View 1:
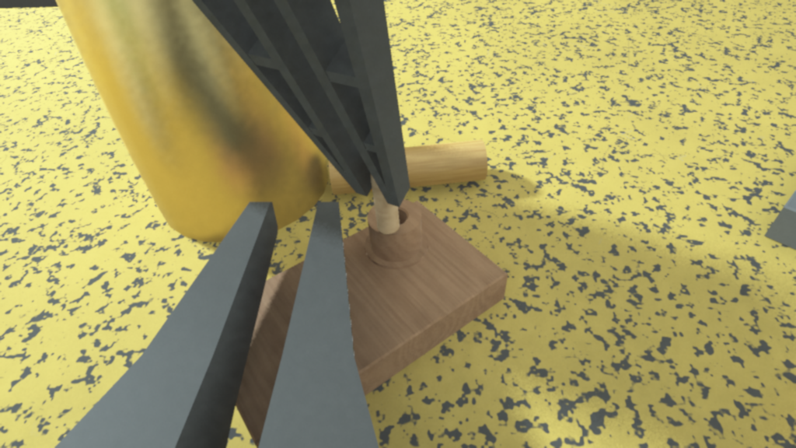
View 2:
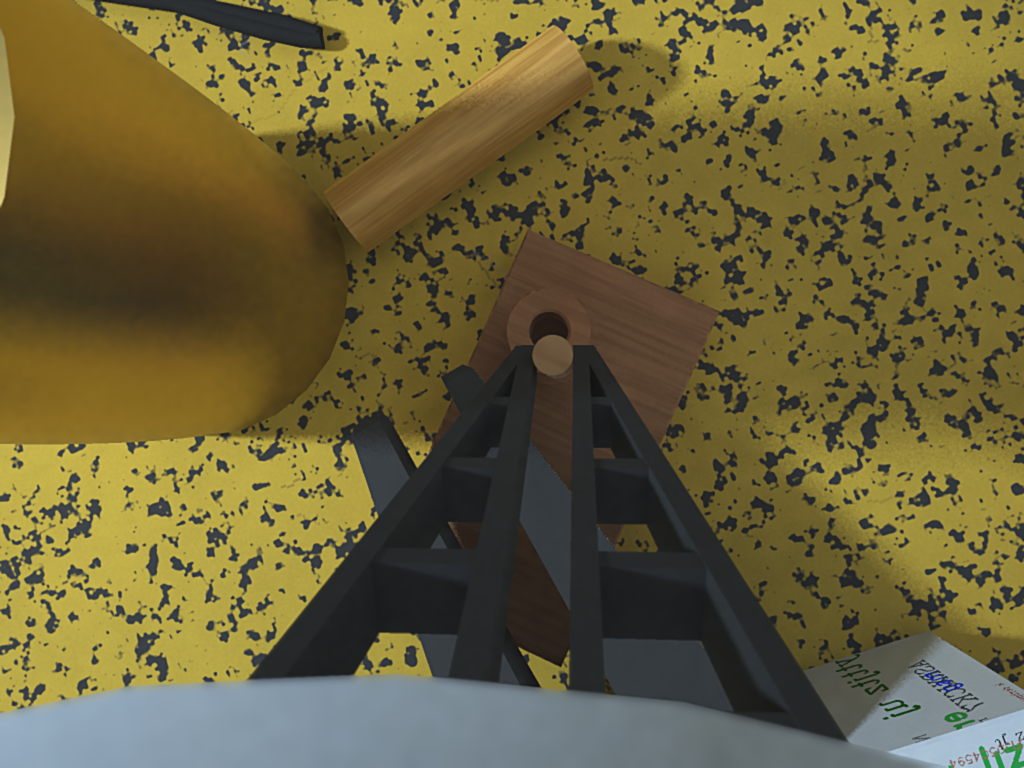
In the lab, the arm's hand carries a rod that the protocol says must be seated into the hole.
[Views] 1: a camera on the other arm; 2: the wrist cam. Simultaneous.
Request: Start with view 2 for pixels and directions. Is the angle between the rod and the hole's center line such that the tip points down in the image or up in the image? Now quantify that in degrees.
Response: Up, 1 degree

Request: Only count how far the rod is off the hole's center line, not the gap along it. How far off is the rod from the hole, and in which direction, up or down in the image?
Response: 6.3 mm down
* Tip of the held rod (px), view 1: (388, 226)
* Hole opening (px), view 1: (394, 215)
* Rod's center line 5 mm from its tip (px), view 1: (387, 213)
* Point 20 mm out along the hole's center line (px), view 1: (390, 163)
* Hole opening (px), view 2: (548, 331)
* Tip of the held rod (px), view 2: (556, 361)
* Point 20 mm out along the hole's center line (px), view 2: (545, 320)
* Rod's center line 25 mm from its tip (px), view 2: (553, 356)
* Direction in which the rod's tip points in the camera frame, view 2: [0.08, 0.01, 1.00]
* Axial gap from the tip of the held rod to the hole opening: 1.7 mm
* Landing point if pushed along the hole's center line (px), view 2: (557, 362)
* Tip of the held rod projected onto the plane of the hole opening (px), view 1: (388, 230)
